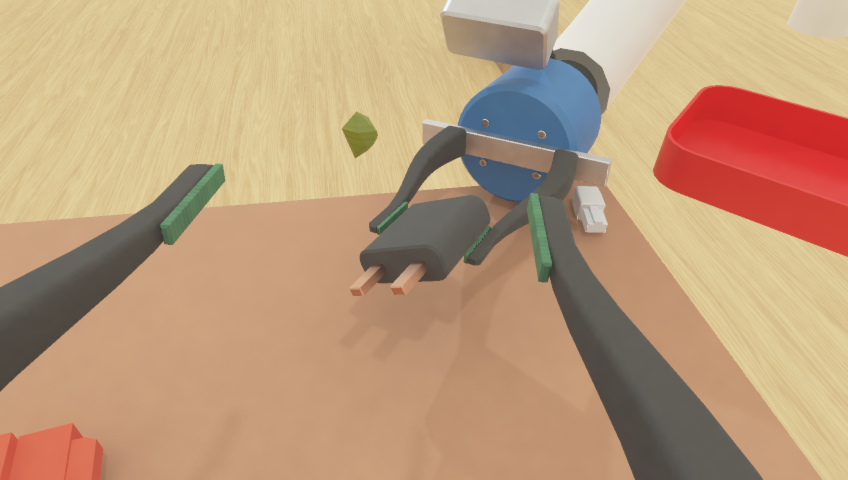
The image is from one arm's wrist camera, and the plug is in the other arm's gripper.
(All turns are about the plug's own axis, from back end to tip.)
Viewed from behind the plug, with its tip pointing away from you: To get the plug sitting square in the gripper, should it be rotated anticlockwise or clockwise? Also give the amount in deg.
Anticlockwise, 24°

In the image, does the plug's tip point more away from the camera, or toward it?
Toward

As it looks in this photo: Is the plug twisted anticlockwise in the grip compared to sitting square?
Yes
